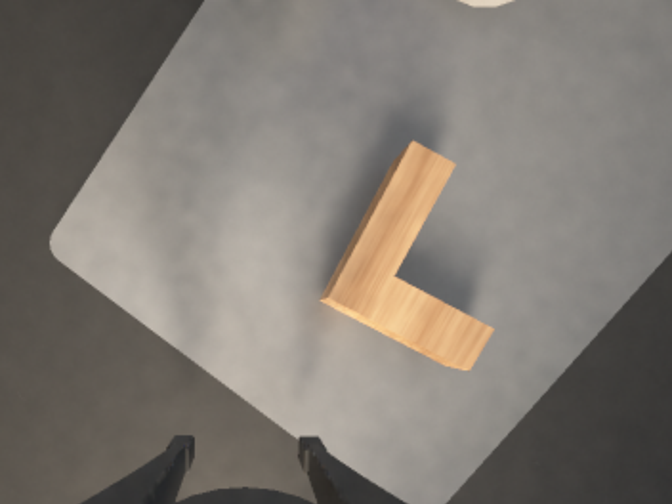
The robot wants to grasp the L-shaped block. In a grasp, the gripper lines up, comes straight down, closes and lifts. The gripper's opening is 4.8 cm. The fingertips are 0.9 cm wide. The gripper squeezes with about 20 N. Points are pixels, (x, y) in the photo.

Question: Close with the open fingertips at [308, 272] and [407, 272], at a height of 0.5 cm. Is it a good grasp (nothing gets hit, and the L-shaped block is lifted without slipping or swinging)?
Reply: Yes.
